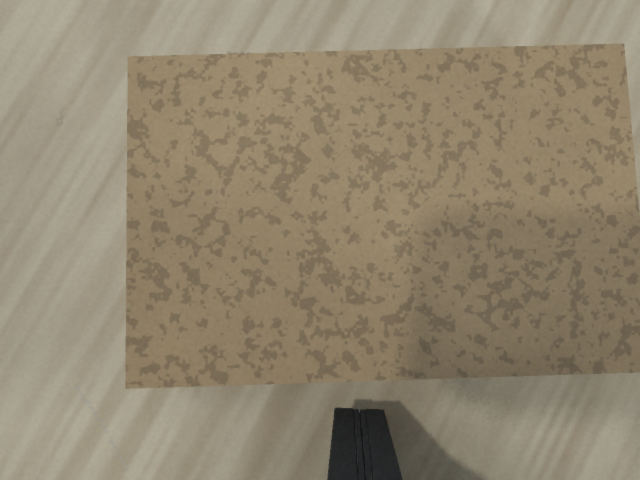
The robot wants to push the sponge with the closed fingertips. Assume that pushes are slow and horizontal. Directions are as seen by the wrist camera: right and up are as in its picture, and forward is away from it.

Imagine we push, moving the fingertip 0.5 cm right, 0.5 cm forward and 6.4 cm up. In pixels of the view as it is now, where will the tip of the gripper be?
(378, 151)

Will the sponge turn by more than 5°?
No.
